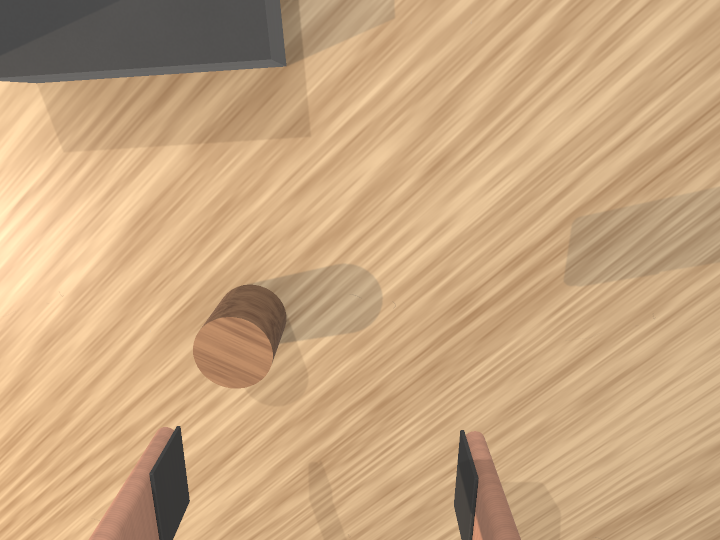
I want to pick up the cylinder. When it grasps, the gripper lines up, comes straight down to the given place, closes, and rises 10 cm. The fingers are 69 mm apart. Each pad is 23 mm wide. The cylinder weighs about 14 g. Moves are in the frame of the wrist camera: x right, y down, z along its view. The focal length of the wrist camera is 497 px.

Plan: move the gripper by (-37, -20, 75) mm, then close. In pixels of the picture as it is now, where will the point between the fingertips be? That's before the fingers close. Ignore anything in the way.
(244, 342)

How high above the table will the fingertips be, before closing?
18 mm

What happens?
It's held firmly, and lifts cleanly.

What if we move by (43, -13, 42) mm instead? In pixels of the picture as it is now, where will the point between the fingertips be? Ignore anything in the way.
(457, 378)

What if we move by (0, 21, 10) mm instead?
(323, 526)

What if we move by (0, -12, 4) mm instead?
(322, 413)

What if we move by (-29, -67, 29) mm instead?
(234, 214)

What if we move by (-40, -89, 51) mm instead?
(221, 159)

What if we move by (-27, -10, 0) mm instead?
(214, 425)

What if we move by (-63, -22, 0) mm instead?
(73, 379)
